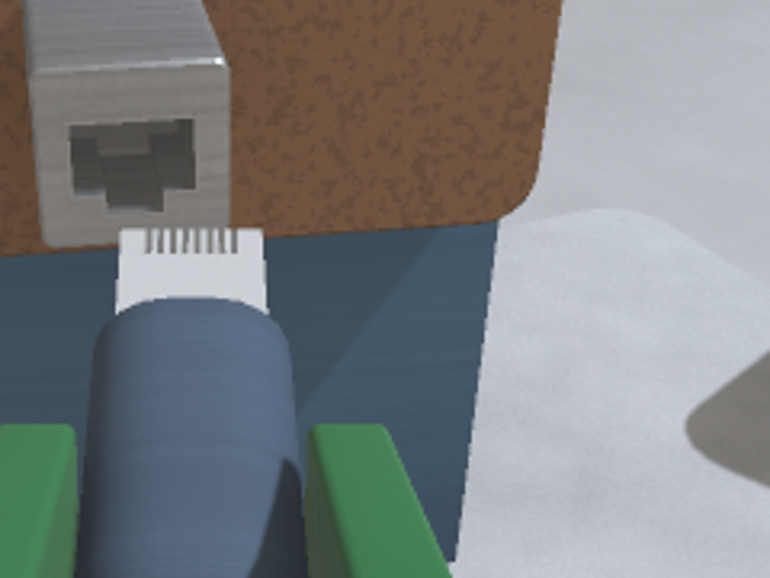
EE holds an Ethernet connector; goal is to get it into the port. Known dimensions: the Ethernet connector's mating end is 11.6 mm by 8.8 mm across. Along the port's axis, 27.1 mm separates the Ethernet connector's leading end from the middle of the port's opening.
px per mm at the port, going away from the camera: 9.6
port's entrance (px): [133, 157]
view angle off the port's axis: 23 degrees
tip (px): [191, 261]
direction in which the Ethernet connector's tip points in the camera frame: [0.00, -0.69, 0.72]
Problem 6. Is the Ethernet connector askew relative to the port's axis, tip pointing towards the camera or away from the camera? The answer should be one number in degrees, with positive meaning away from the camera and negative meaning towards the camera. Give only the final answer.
-4
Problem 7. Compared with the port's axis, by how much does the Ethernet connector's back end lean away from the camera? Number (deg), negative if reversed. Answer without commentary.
4
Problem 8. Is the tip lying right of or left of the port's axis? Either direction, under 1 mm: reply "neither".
right
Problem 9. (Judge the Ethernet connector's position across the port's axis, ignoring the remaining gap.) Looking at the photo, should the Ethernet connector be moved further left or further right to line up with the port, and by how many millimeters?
Further left, 2.9 mm
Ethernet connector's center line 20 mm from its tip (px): [191, 409]
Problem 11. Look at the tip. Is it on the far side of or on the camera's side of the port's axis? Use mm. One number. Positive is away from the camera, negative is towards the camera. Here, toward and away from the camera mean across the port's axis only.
-1.5
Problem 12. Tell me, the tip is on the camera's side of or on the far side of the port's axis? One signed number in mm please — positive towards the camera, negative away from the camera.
1.5
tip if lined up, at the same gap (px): [162, 285]
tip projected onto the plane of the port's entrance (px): [157, 136]
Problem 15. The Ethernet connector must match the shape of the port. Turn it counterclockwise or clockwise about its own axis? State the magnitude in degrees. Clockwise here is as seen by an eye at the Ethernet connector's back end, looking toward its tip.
0 degrees
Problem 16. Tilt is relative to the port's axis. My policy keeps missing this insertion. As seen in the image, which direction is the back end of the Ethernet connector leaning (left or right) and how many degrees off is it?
Left, 8 degrees
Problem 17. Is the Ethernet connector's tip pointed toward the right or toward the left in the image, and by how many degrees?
Toward the right, 8°
